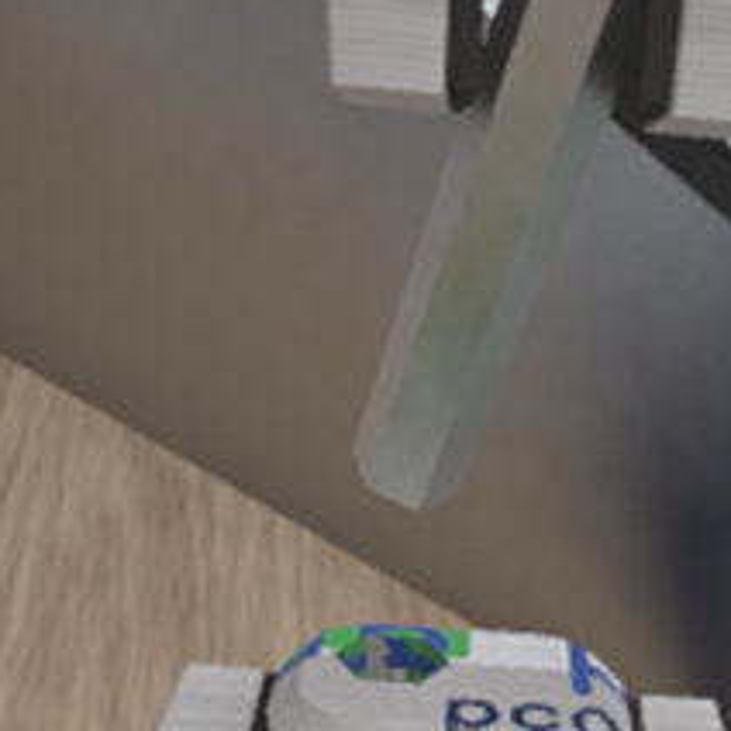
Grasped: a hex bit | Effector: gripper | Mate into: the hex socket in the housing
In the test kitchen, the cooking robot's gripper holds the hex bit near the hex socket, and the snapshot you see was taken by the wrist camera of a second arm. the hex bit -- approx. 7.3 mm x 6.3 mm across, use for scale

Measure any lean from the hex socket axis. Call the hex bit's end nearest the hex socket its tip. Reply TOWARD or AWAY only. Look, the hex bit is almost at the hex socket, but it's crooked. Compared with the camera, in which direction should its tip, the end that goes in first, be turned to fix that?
TOWARD
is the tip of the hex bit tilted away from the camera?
yes
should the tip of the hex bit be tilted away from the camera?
no
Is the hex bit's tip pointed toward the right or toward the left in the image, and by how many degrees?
Toward the left, 16°
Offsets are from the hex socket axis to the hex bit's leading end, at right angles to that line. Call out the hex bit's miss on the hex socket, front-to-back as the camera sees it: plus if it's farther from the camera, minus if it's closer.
+4.8 mm
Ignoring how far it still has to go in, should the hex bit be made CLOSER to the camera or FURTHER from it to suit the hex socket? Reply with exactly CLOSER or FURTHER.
CLOSER
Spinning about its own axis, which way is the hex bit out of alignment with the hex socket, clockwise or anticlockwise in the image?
It's out clockwise.
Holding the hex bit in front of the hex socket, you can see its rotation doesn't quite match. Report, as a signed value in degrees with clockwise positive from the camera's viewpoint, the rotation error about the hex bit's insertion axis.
+9 degrees
